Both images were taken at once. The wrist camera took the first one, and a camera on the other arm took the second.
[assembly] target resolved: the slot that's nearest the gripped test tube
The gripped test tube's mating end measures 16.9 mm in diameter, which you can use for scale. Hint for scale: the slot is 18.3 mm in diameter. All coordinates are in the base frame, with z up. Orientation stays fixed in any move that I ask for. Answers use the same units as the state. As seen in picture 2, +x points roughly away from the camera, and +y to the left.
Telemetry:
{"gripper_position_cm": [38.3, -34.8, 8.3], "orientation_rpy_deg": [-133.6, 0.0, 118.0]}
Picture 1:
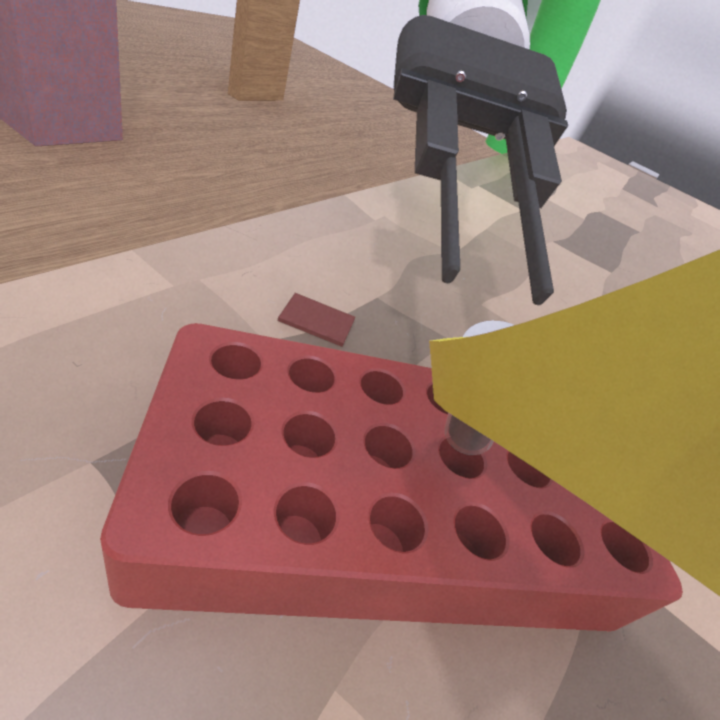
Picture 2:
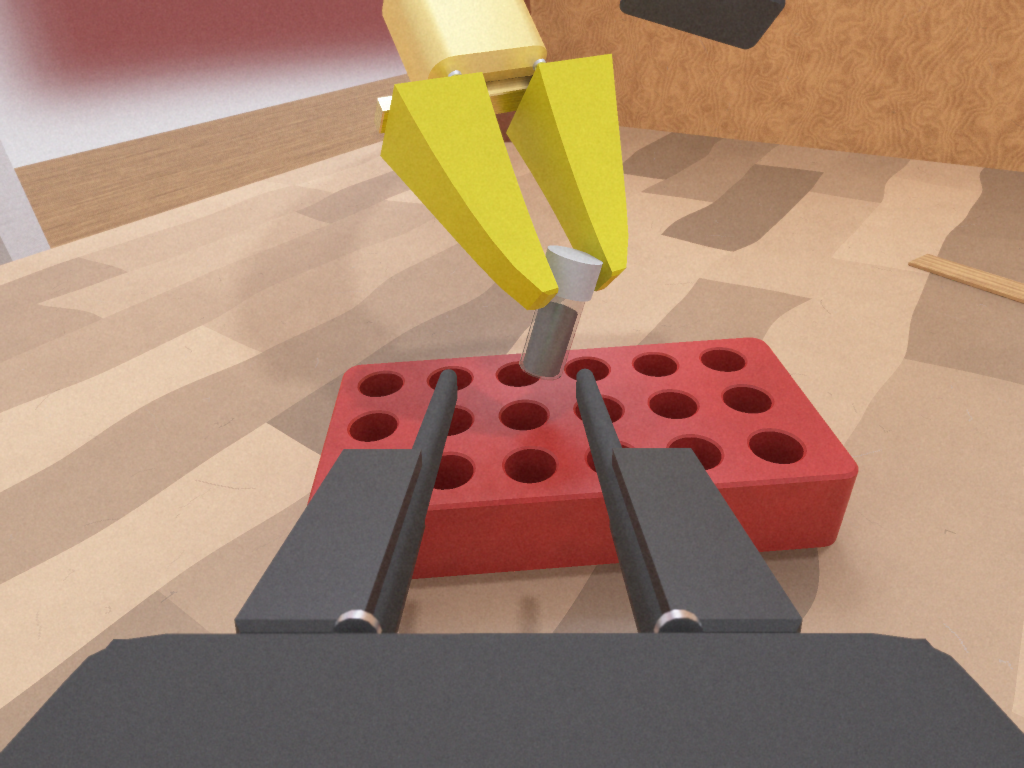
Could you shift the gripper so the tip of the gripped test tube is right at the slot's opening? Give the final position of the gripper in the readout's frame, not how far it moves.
[37.9, -34.1, 6.6]
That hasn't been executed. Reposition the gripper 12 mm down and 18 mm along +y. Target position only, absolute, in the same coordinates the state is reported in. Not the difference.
[38.3, -33.0, 7.1]
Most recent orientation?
[-133.6, 0.0, 118.0]
